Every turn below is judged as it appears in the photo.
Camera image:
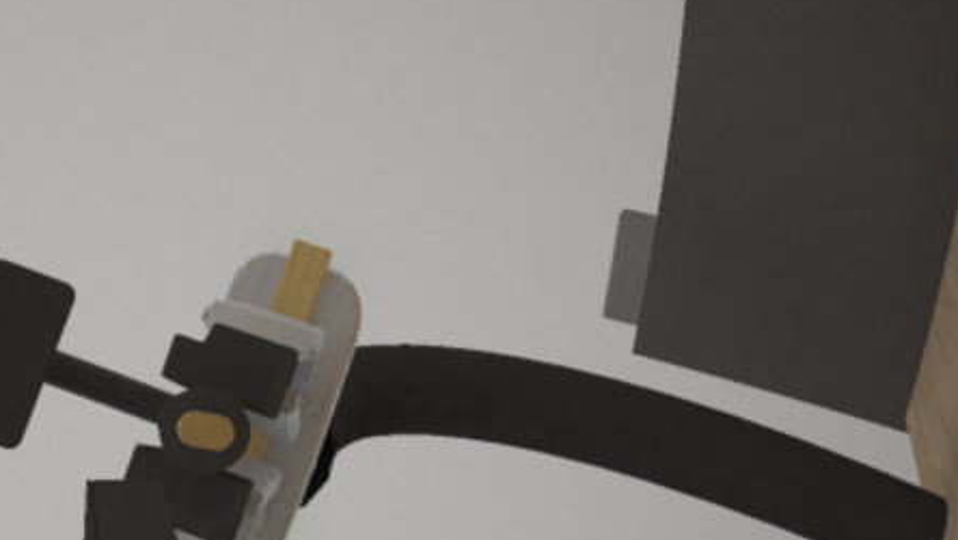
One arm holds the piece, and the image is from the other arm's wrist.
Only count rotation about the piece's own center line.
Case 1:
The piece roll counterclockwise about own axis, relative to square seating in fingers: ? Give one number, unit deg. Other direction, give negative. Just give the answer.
9.5

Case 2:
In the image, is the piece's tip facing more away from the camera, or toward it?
Toward

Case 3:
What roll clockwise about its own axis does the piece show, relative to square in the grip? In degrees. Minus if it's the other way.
-9.5
